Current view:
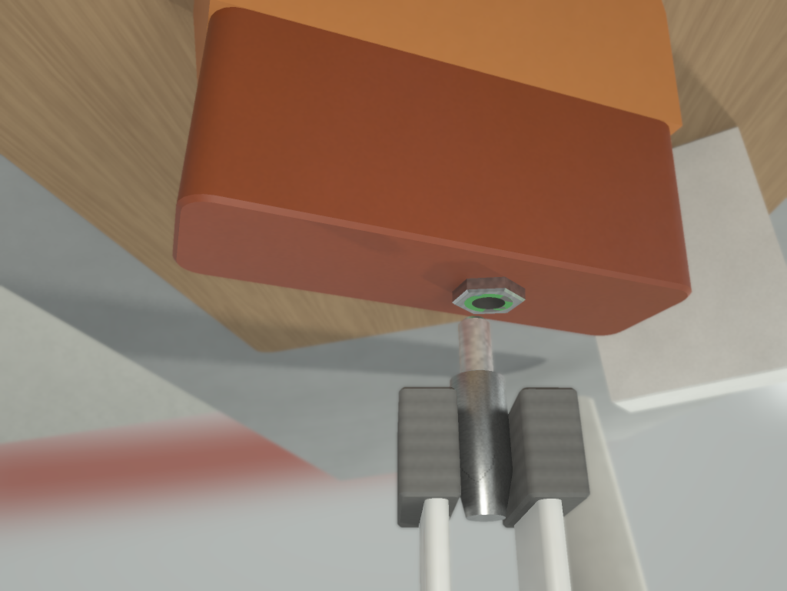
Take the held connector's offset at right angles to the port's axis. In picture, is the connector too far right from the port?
No
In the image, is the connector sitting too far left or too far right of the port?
Left
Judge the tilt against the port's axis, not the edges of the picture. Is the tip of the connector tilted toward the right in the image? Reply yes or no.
no
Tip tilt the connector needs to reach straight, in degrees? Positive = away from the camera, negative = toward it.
-6°
